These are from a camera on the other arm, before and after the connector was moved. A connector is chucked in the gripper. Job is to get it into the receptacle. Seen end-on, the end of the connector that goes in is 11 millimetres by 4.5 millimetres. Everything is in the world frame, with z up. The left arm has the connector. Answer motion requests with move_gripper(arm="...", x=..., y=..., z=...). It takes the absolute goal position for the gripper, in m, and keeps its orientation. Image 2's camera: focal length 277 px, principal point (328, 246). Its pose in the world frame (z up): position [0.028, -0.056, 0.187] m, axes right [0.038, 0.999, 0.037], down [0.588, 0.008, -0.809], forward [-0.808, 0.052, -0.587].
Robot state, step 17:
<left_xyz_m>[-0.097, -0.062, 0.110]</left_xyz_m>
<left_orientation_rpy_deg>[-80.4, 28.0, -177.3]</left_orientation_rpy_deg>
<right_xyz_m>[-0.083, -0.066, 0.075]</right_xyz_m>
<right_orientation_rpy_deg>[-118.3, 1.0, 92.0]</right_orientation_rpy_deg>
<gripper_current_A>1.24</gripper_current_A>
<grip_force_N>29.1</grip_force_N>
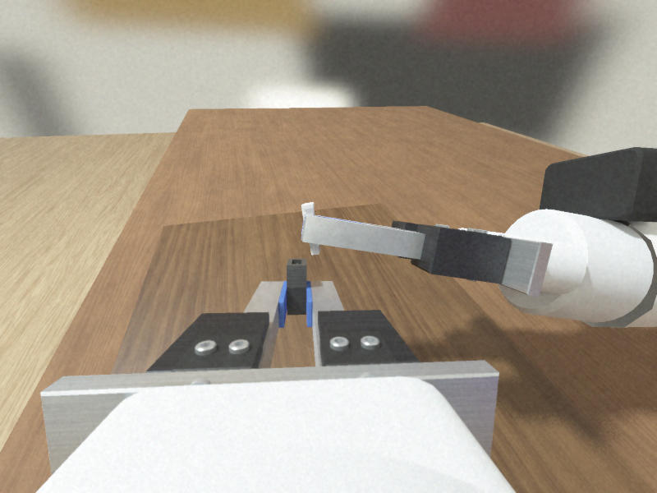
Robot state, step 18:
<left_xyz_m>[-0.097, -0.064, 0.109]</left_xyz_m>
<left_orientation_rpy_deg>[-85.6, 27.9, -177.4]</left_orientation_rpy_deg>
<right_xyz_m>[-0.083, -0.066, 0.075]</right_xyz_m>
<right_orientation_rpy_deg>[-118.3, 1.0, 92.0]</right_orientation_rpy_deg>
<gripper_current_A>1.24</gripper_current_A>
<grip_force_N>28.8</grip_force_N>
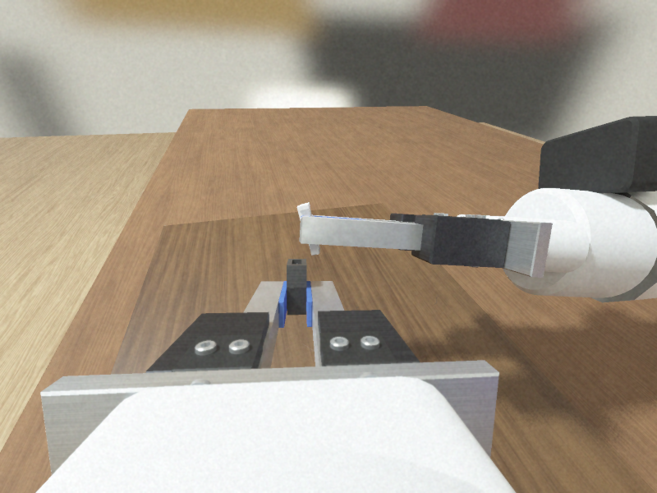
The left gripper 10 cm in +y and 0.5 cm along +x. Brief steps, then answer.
Now at [-0.097, -0.064, 0.109]
Move by [0.005, 0.100, 0.000]
x: -0.097 + 0.005 = -0.092
y: -0.064 + 0.100 = 0.036
z: 0.109 + 0.000 = 0.109
So: move_gripper(arm="left", x=-0.092, y=0.036, z=0.109)
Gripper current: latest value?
1.24 A
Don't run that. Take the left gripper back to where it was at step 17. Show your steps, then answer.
Now at [-0.097, -0.064, 0.109]
Move by [0.000, 0.002, 0.001]
x: -0.097 + 0.000 = -0.097
y: -0.064 + 0.002 = -0.062
z: 0.109 + 0.001 = 0.110
So: move_gripper(arm="left", x=-0.097, y=-0.062, z=0.110)
